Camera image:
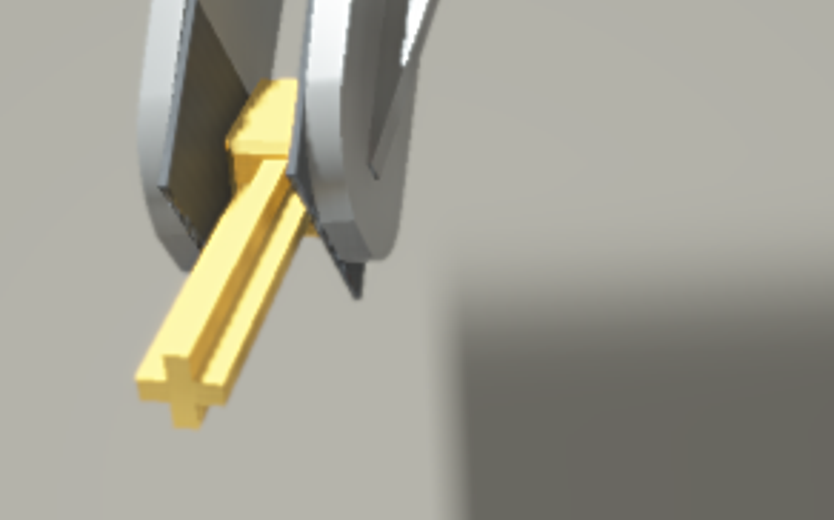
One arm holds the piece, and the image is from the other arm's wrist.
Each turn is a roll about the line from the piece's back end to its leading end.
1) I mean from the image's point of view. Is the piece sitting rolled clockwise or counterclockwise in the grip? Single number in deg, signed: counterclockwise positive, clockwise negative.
-8
